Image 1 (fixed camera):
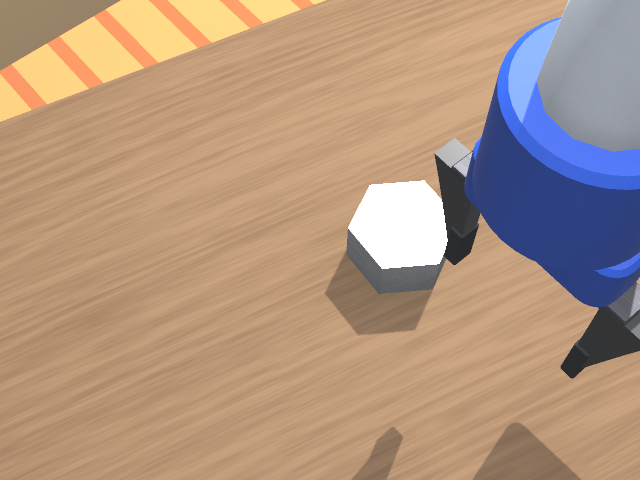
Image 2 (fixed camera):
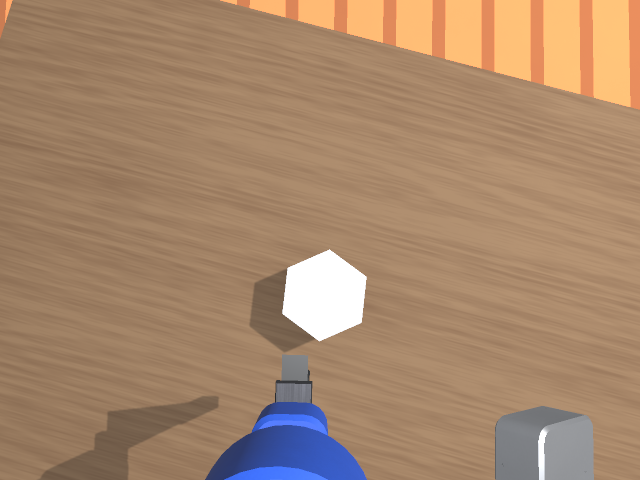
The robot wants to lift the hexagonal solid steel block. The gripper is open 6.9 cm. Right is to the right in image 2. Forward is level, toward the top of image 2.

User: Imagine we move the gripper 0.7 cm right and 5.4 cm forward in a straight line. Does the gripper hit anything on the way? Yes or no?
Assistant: No
